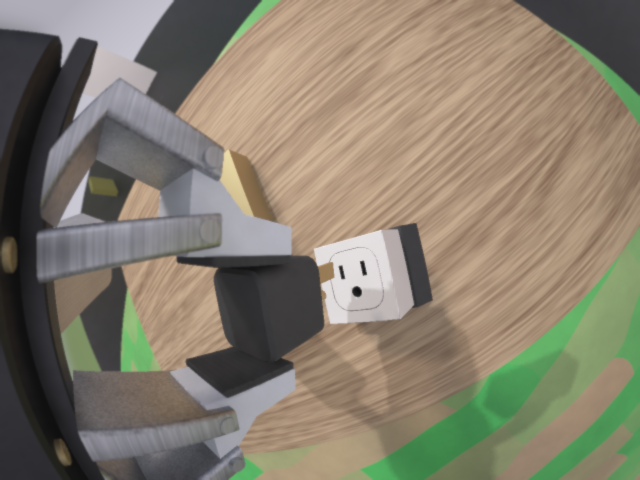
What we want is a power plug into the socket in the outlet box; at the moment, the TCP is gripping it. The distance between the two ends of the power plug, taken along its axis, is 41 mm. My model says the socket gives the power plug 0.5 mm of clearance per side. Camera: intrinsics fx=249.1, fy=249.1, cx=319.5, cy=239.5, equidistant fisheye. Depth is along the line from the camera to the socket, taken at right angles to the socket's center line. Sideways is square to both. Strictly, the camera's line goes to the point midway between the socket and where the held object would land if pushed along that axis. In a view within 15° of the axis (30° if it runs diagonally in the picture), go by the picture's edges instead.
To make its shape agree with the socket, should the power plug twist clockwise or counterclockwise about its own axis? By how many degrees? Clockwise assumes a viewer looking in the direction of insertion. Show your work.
Across its tip, its midline runs from [318, 261] to [322, 299]
Matched to the socket, that would run from [315, 261] to [326, 299]
So it's rolled about 12° clockwise
Answer: Counterclockwise, 12°
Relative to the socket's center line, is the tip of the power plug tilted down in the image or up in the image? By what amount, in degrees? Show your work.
Tip at [320, 281]
30 mm back along its center line: [267, 304]
If it were straight, that would be at [265, 297]
The difference has a component of 7.4 px down in the image
At about 3.1 px/mm, that's 7.4 / 3.1 = 2.4 mm
Its tail end leans asin(2.4 / 30) = 5° that way, so its tip points up in the image
Answer: Up, 5°
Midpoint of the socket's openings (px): [354, 280]
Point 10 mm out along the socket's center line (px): [344, 284]
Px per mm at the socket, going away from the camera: 1.7
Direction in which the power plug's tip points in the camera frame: [0.58, -0.13, 0.80]
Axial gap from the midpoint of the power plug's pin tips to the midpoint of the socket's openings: 26.7 mm
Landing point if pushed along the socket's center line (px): [352, 271]
